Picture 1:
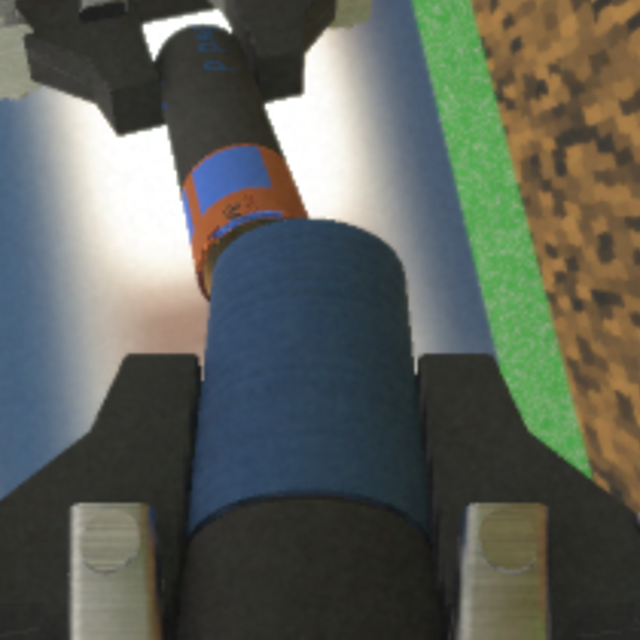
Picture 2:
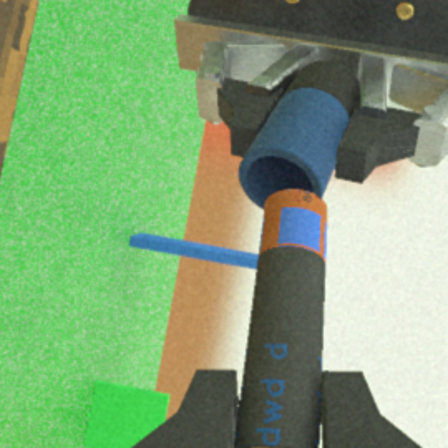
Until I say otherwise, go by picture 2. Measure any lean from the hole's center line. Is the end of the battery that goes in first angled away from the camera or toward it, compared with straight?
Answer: toward

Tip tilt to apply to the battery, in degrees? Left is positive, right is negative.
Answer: -17°

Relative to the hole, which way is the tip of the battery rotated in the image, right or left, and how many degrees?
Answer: Left, 17 degrees

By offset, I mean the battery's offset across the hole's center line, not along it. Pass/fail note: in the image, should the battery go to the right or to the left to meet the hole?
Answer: To the left

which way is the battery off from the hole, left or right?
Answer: right
